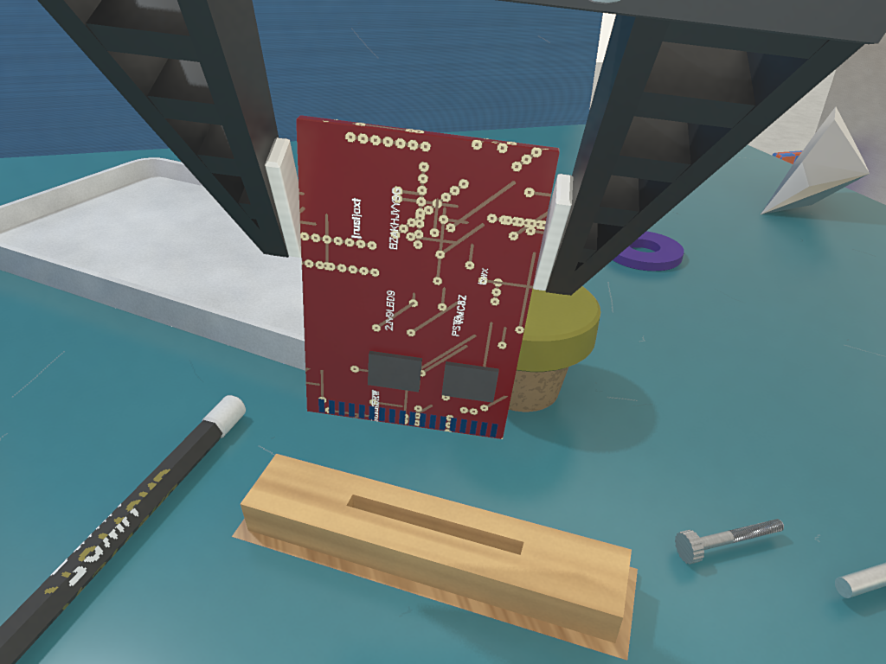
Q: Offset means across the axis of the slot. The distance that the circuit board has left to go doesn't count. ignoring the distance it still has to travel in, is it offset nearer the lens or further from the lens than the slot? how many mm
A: further from the lens, 2.1 mm
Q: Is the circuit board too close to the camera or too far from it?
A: Too far
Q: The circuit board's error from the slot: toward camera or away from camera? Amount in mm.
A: Away from camera, 2.1 mm.
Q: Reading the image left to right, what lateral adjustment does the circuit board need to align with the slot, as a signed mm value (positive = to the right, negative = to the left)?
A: +5.1 mm
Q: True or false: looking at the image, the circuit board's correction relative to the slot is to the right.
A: True
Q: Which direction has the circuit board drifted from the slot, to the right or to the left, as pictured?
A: It has drifted to the left.
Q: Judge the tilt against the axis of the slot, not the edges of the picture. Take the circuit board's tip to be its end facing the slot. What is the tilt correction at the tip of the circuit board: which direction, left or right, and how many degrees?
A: Right, 6°
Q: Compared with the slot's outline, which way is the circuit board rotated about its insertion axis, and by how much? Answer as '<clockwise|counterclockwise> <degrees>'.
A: counterclockwise 12
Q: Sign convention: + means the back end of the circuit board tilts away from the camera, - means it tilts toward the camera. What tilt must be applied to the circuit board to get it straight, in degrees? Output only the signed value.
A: -2
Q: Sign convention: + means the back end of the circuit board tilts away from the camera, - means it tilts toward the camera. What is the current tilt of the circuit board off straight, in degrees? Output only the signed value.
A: +2
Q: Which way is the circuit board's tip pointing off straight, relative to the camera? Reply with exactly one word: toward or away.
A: toward
